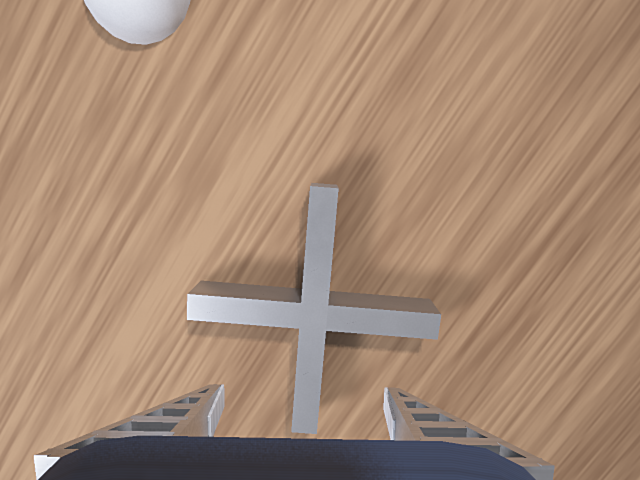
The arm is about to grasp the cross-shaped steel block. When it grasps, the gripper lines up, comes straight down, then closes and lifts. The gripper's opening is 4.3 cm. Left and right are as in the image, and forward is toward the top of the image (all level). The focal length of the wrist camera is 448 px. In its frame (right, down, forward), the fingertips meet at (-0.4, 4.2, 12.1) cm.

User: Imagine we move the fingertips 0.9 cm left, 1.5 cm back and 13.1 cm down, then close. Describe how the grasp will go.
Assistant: A finger hits the cross-shaped steel block on the way in.

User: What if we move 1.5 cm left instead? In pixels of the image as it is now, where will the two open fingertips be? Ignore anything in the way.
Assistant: (167, 395) and (326, 398)

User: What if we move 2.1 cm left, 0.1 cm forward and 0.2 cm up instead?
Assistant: (141, 397) and (304, 400)

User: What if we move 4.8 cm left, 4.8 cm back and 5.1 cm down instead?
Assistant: (137, 437) and (244, 439)

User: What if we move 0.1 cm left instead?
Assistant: (222, 395) and (381, 398)
